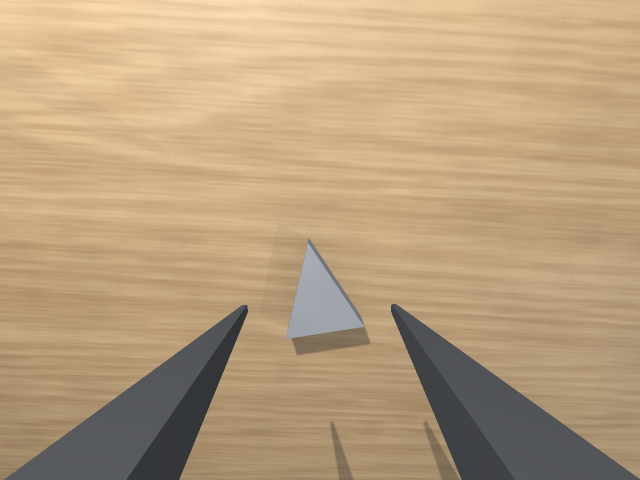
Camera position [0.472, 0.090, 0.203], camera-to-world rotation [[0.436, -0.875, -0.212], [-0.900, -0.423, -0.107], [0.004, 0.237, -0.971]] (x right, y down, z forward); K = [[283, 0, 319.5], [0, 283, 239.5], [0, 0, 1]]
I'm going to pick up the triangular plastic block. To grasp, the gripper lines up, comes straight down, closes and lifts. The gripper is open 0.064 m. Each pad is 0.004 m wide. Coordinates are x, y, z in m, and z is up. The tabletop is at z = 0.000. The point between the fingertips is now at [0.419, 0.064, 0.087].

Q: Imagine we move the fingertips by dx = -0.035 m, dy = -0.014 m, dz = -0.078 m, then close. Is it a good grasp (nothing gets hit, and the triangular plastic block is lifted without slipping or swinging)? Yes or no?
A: Yes

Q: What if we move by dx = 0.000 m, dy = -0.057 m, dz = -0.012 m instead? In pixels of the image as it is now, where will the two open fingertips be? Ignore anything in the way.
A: [357, 341] and [483, 341]

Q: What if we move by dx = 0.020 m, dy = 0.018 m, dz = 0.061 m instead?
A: [139, 330] and [435, 328]
